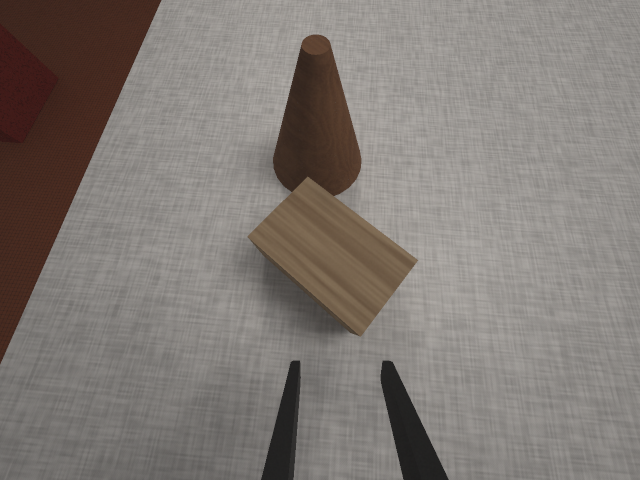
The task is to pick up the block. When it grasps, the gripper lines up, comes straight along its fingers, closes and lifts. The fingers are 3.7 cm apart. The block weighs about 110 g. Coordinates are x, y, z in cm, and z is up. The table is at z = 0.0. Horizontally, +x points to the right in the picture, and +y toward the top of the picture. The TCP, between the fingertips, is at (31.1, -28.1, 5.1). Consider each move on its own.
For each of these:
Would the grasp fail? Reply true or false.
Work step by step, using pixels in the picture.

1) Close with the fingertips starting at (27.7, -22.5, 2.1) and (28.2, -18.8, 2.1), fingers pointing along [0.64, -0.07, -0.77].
Open fingertips: (283, 262) and (291, 210)
Their height above the table: 2.1 cm
Way in: a finger hits the block at (268, 255).
Answer: true

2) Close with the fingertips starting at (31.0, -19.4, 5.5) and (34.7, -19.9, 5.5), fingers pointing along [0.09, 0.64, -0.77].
Open fingertips: (336, 194) and (404, 203)
Their height above the table: 5.5 cm
Way in: clear.
Between the pads: nothing. They close 0.9 cm short of it.
Answer: true
